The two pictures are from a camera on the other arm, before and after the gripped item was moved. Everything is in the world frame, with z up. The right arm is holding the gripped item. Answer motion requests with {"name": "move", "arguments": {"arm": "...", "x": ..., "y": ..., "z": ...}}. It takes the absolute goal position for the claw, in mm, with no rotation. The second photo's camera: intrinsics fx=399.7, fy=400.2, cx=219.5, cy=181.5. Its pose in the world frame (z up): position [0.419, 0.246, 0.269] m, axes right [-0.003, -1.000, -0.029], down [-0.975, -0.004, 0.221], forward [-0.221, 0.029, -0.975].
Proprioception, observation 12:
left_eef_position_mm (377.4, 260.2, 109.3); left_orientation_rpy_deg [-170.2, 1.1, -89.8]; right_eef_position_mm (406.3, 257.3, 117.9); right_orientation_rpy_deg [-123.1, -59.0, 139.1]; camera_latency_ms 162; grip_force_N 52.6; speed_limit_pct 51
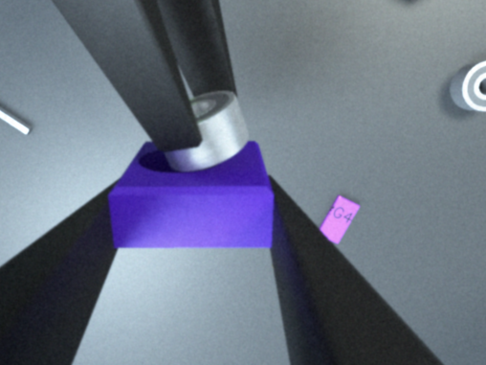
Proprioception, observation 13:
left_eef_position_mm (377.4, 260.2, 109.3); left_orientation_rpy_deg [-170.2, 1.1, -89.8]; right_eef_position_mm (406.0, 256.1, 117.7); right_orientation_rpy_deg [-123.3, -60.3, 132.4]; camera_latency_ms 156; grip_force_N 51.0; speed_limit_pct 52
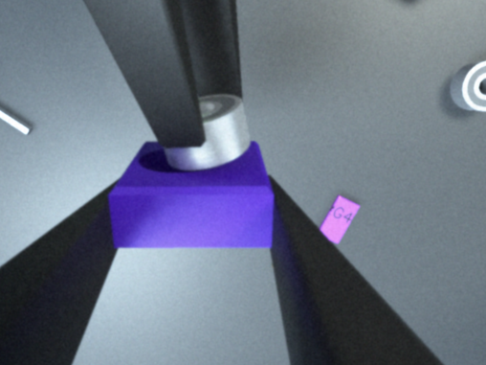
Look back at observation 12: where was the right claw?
(406.3, 257.3, 117.9)

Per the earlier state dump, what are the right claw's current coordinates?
(406.0, 256.1, 117.7)
